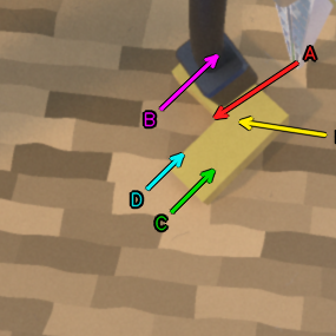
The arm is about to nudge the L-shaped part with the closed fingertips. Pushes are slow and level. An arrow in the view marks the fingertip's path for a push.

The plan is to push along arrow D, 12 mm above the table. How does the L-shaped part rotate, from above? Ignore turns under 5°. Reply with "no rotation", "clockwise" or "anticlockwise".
no rotation
